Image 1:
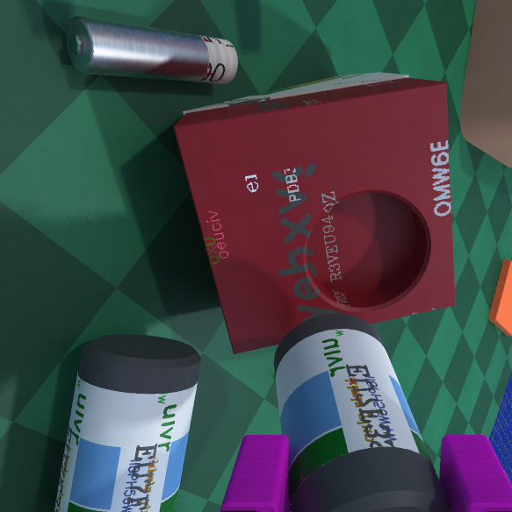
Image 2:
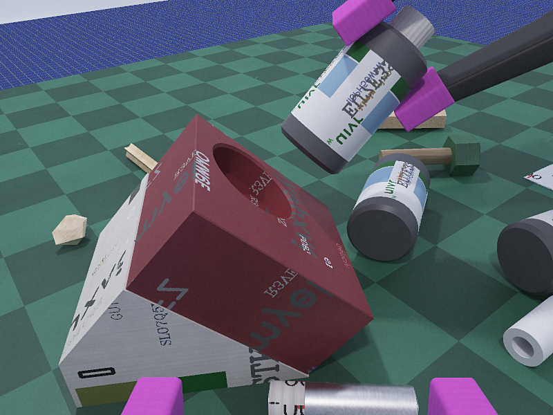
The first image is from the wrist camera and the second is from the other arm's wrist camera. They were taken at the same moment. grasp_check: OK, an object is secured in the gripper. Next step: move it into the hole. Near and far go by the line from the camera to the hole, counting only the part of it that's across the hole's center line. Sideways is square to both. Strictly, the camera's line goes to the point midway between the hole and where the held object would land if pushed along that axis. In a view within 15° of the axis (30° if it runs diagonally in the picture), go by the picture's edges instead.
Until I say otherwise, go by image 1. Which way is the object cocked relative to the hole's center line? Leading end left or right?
right

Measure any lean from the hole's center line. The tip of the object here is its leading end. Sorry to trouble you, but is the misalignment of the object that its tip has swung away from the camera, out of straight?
No

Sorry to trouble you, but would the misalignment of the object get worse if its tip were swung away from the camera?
No

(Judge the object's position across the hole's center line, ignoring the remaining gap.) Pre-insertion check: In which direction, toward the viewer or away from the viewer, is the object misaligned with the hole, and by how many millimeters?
Away from the viewer, 17.7 mm

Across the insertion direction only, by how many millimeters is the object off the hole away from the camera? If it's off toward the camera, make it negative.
+17.7 mm
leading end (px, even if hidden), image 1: (328, 353)
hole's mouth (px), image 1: (368, 254)
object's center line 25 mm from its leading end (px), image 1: (344, 416)
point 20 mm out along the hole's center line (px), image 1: (385, 279)
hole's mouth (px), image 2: (255, 180)
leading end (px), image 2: (307, 152)
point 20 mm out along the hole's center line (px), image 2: (288, 143)
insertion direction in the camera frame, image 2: [-0.65, 0.68, 0.34]
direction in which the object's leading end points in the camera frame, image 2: [-0.63, 0.75, 0.21]
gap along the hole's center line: 16.0 mm
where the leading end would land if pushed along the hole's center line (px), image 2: (283, 177)
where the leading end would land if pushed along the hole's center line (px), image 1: (319, 327)

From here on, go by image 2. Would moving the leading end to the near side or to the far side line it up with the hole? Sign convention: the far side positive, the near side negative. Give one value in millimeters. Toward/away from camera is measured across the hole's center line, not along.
-29.6

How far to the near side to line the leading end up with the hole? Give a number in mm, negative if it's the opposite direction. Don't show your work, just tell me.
29.6
